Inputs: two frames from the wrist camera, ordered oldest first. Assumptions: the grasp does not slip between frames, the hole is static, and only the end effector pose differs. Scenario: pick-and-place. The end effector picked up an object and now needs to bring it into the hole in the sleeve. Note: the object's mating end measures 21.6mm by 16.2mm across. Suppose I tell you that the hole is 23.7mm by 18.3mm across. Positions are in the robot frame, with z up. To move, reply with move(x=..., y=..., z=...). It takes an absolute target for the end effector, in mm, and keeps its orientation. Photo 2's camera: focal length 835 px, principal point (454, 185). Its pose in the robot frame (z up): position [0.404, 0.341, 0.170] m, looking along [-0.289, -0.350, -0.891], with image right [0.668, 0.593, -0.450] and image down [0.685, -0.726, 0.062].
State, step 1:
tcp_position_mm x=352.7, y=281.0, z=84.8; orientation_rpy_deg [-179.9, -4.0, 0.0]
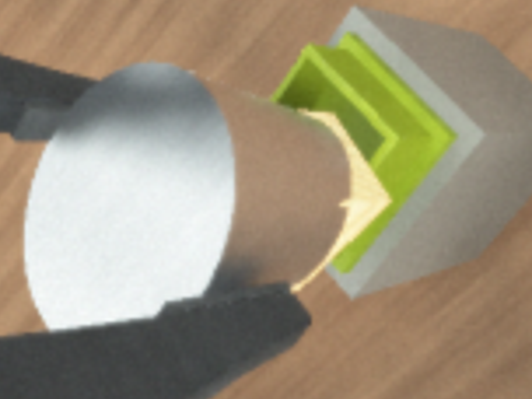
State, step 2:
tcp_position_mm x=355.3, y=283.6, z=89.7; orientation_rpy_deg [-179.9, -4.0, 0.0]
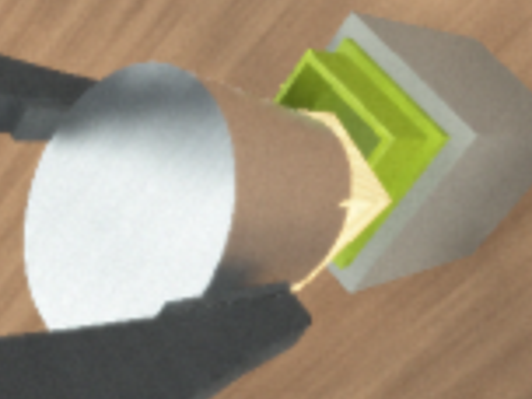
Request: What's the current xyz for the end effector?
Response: x=355.3, y=283.6, z=89.7
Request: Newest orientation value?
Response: [-179.9, -4.0, 0.0]
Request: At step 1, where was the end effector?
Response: x=352.7, y=281.0, z=84.8
